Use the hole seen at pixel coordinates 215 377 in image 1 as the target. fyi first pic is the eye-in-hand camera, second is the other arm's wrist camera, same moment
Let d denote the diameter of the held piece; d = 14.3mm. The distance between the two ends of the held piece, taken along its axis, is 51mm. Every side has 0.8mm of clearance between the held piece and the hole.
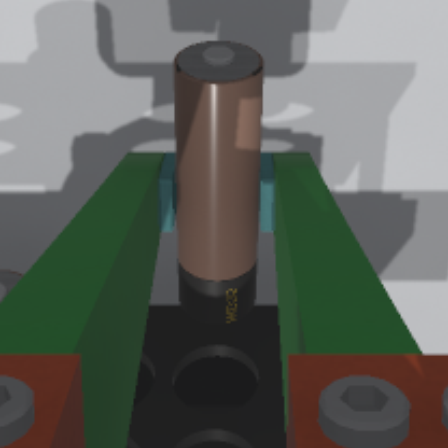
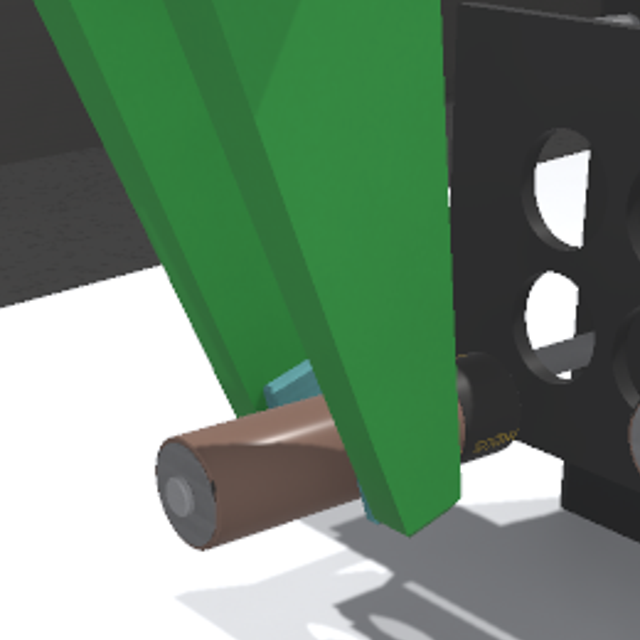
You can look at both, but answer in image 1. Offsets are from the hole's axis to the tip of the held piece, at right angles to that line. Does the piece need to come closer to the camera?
Yes.
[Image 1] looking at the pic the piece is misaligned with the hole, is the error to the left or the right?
to the right
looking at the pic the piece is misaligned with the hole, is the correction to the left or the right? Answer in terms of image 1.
to the left
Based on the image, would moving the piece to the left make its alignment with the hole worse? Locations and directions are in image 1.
No
